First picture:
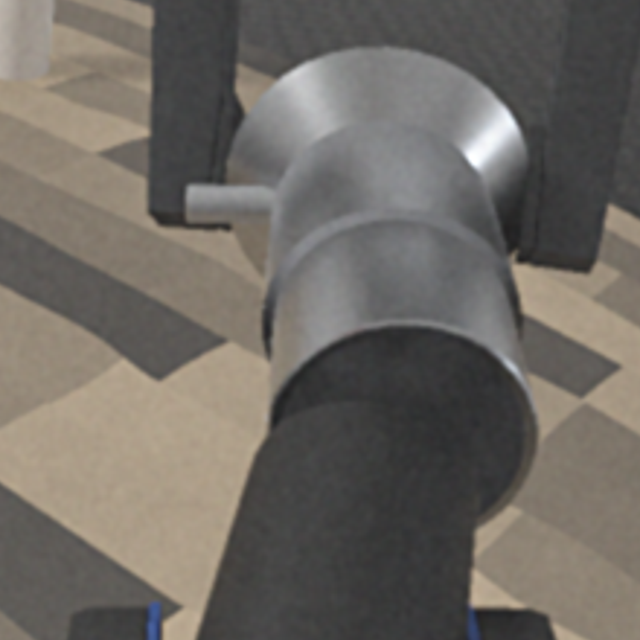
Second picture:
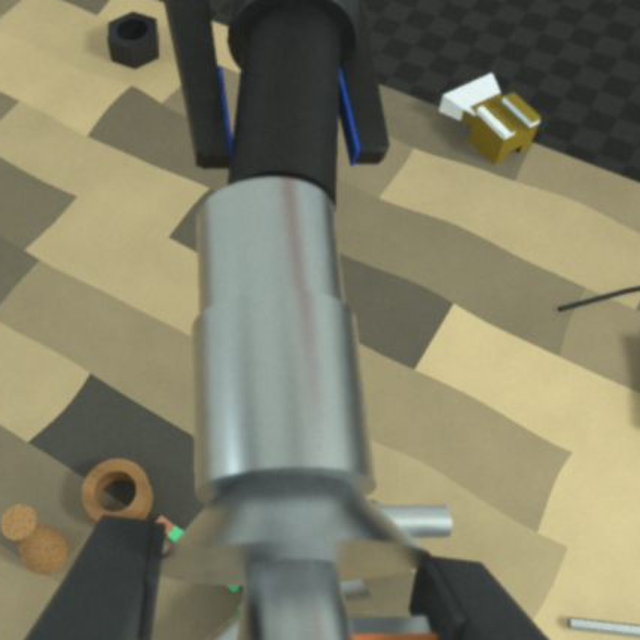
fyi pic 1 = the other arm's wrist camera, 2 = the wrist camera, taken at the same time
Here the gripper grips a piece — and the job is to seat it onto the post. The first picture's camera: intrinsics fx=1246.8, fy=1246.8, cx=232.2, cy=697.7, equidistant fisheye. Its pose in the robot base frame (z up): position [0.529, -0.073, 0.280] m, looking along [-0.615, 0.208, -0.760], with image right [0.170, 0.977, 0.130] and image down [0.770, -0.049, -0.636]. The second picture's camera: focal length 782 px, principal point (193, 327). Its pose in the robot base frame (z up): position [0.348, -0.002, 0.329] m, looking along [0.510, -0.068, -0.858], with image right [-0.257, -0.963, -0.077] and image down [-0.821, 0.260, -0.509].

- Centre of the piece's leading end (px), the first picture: (403, 443)
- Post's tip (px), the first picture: (361, 499)
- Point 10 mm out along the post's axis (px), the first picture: (373, 440)
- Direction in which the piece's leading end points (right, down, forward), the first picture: [-0.06, 0.70, -0.71]
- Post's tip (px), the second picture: (280, 207)
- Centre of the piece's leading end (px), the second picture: (264, 217)
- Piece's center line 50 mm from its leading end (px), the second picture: (283, 468)
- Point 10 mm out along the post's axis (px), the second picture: (277, 248)
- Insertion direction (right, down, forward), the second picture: [0.11, -0.87, 0.47]
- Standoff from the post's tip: 5.6 mm
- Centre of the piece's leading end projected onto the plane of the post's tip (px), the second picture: (266, 195)
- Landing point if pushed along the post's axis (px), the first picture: (397, 476)
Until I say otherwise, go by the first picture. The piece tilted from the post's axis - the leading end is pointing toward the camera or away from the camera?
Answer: Toward
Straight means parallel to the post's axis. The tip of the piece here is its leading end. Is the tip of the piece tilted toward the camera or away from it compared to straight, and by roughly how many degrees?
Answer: Toward the camera, 2°
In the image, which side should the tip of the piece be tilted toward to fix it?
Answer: Left
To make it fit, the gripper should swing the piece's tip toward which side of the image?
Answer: Left
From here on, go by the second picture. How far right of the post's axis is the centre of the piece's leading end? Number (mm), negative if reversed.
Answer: -2.8
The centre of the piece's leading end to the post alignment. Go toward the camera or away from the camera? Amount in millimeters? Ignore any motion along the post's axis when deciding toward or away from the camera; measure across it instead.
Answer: Away, 3.5 mm
